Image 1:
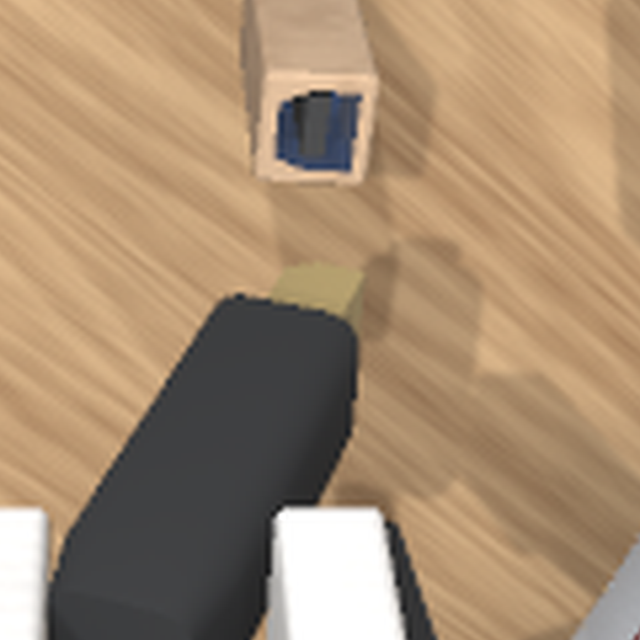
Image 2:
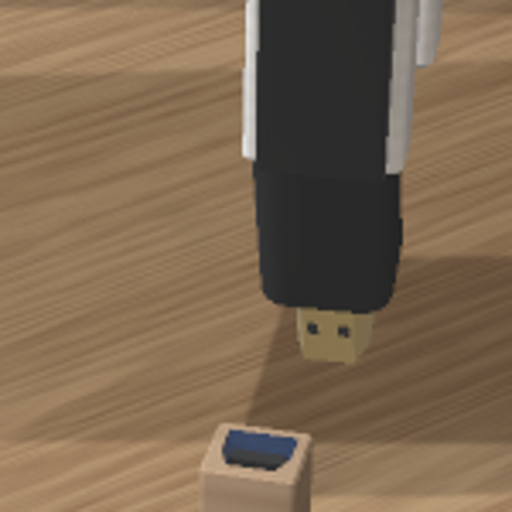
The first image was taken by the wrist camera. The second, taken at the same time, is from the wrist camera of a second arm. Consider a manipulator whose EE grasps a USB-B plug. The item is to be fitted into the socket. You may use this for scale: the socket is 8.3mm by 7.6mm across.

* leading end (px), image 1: (323, 300)
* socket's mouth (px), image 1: (316, 131)
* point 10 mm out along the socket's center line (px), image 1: (326, 183)
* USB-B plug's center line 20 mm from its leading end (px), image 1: (254, 423)
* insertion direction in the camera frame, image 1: [0.00, -0.60, 0.80]
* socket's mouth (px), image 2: (257, 450)
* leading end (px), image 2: (334, 336)
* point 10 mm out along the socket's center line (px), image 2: (259, 376)
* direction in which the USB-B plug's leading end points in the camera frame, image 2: [0.07, 0.51, 0.86]
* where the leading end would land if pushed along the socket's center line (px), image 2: (328, 460)
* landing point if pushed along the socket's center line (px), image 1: (307, 209)

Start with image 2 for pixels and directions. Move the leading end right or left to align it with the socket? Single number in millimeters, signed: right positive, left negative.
-8

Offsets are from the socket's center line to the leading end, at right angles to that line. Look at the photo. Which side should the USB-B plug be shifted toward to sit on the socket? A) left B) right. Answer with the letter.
A

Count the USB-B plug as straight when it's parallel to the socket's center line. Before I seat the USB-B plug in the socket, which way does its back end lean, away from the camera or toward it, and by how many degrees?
Toward the camera, by 21 degrees.

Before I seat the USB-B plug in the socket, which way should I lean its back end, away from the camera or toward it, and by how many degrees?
Away from the camera, by 21 degrees.

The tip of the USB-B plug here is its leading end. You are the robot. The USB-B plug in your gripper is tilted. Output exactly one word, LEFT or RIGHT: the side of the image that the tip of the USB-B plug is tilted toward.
RIGHT

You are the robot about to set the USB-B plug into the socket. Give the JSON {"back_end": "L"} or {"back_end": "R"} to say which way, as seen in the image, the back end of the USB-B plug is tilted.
{"back_end": "L"}

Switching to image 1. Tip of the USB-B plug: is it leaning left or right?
Right.

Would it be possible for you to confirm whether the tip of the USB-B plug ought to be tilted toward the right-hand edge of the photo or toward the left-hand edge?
It ought to be tilted toward the left-hand edge.
